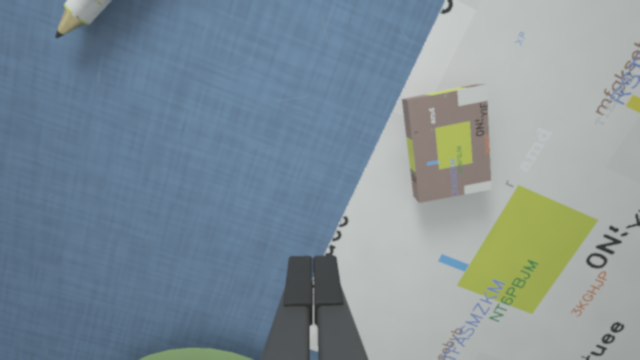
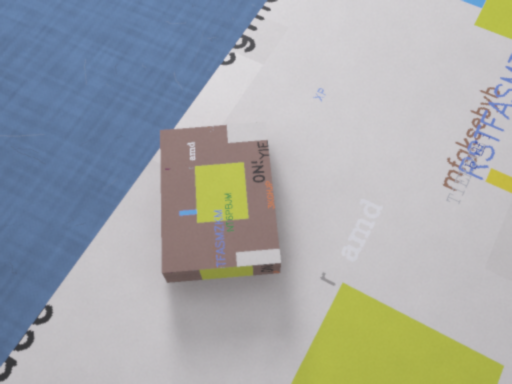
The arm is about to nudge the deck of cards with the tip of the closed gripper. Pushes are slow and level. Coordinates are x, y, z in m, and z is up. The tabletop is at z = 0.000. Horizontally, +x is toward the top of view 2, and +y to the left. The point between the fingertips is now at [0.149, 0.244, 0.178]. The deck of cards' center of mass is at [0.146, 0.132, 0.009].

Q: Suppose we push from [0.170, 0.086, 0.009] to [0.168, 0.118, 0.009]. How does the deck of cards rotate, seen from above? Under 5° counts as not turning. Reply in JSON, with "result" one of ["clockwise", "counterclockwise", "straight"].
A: {"result": "counterclockwise"}
